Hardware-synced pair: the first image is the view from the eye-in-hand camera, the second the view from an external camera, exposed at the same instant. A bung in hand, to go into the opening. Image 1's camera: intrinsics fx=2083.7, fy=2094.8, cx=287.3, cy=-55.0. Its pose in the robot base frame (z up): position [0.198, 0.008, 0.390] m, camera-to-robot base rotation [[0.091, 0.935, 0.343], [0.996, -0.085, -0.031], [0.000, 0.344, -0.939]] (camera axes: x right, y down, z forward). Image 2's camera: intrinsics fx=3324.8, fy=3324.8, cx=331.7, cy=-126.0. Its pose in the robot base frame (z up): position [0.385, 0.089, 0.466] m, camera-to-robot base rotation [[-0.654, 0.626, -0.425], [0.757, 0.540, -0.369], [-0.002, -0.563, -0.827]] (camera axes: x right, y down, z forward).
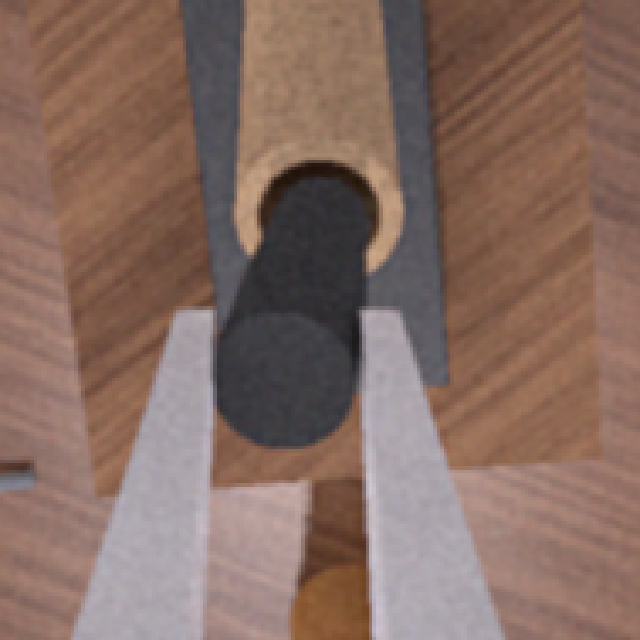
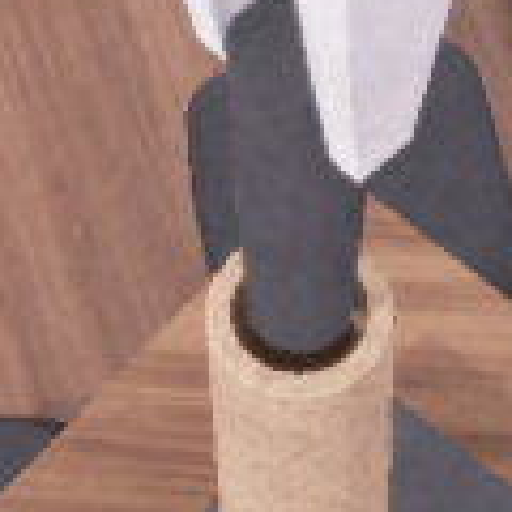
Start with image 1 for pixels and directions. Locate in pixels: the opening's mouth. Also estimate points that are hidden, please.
(319,215)
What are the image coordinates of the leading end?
(321,222)
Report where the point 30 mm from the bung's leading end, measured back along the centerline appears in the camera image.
(288,356)
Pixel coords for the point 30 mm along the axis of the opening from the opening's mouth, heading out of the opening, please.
(324,387)
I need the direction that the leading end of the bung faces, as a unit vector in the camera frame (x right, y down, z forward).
[0.11, -0.23, 0.97]
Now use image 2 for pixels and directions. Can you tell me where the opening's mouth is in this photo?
(299,310)
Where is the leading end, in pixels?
(300,308)
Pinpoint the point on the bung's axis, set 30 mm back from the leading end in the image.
(300,81)
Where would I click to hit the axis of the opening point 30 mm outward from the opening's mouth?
(295,134)
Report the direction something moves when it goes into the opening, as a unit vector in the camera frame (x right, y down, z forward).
[0.00, 0.56, 0.83]
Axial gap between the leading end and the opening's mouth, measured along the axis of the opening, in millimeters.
1 mm
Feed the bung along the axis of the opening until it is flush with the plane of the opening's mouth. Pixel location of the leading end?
(300,313)
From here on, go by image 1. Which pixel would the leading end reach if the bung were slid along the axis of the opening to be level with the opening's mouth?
(321,217)
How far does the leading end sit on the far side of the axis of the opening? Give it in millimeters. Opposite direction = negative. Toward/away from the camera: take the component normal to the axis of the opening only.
0
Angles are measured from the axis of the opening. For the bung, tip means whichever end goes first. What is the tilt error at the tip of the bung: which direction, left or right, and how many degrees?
Right, 6°
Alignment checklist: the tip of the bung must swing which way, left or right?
left
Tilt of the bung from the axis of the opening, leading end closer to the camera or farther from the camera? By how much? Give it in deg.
Farther, 7 deg
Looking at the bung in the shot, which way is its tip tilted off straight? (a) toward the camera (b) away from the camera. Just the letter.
b
